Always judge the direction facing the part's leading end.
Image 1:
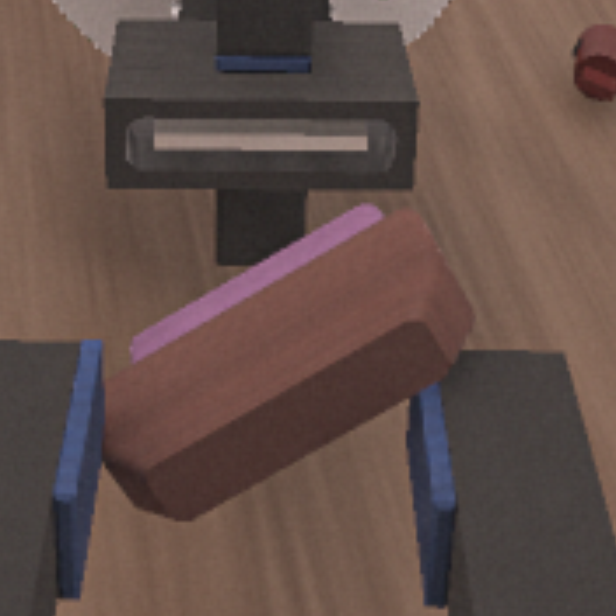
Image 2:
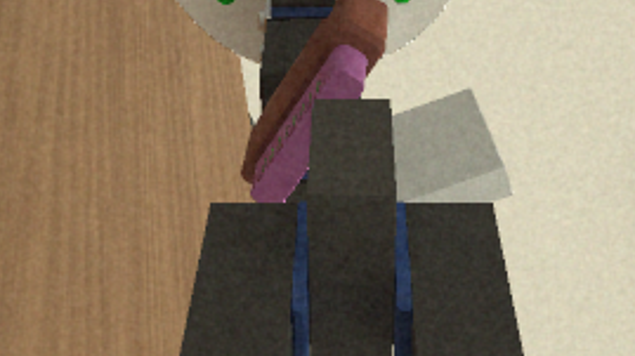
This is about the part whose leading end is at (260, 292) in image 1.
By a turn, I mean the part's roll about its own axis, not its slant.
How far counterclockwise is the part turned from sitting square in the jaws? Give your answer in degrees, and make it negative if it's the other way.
-31
